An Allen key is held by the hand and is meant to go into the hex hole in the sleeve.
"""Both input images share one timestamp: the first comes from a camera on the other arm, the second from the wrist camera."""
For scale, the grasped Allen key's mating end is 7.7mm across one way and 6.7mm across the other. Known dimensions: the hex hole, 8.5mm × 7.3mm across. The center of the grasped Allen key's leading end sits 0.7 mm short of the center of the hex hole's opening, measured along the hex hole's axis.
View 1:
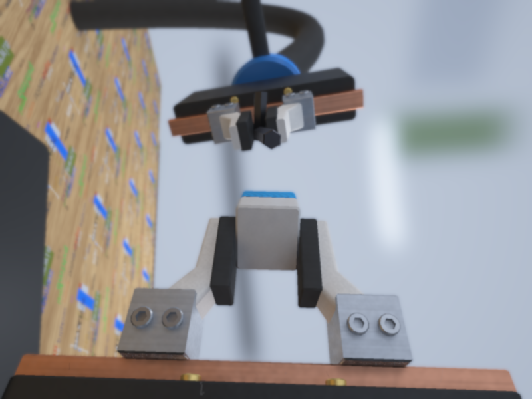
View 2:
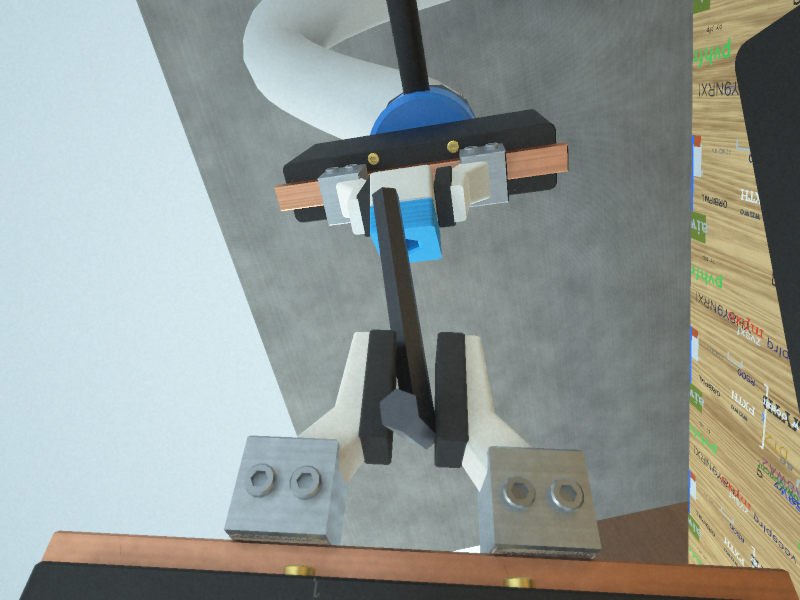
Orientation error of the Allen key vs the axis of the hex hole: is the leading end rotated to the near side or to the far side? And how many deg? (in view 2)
1.5° to the far side
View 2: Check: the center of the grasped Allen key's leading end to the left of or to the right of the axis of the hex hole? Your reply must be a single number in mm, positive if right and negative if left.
-6.3
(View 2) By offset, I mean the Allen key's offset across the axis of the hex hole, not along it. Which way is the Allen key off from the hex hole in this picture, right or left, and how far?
Left, 6.3 mm
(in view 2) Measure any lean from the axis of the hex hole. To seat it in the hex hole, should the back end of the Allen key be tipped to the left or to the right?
left
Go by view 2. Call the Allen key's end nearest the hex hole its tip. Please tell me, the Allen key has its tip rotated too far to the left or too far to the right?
Too far to the left.
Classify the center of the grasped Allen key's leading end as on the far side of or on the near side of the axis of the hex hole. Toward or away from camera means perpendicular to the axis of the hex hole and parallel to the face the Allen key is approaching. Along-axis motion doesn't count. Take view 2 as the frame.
Near side
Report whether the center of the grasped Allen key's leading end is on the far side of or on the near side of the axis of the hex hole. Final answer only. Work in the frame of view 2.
Near side
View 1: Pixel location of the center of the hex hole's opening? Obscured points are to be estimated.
[268, 218]
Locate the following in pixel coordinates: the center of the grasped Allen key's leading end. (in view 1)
[272, 139]
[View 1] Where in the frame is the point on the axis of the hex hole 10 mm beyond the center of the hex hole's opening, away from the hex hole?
[268, 211]
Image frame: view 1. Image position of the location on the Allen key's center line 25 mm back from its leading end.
[265, 136]
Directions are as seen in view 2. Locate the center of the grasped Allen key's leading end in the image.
[385, 194]
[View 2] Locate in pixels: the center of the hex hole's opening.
[407, 246]
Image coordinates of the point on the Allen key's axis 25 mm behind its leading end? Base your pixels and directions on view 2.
[397, 273]
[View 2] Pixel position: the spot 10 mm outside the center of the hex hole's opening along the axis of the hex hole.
[408, 273]
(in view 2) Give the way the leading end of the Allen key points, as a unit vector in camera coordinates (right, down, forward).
[-0.14, -0.89, 0.43]
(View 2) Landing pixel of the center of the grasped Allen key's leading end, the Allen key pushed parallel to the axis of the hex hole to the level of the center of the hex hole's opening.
[385, 192]
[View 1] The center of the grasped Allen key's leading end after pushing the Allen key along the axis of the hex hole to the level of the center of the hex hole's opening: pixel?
[272, 139]
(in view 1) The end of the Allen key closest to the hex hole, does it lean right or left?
It leans right.
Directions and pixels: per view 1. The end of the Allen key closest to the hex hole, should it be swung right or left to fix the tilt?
It should be swung left.
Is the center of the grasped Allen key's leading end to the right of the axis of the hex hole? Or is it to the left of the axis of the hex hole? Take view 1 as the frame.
Right
